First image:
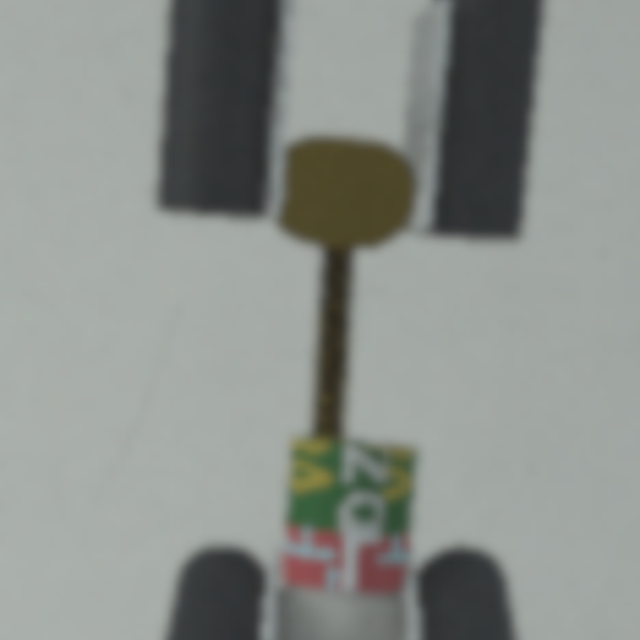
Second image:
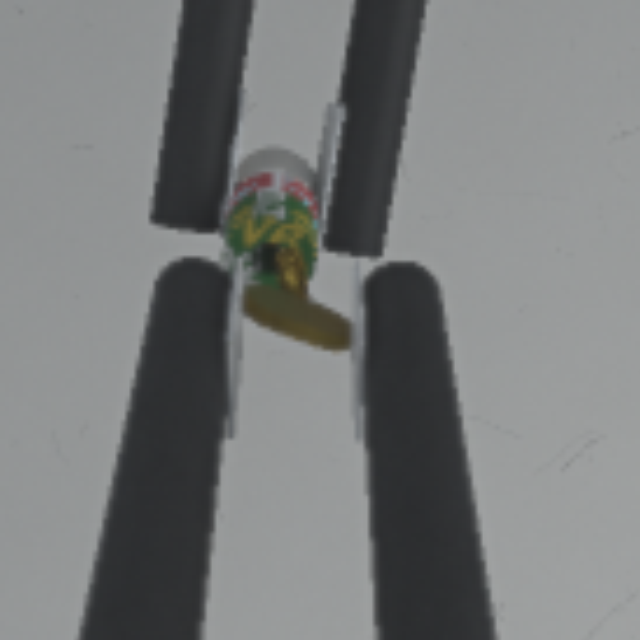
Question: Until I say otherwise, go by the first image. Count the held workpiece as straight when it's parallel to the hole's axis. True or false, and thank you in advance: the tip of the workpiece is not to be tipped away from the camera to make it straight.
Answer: True

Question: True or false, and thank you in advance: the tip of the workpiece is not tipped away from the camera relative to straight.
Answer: False

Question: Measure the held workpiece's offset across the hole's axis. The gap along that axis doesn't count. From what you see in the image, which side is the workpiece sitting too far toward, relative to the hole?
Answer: The left

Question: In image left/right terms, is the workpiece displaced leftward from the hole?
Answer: Yes
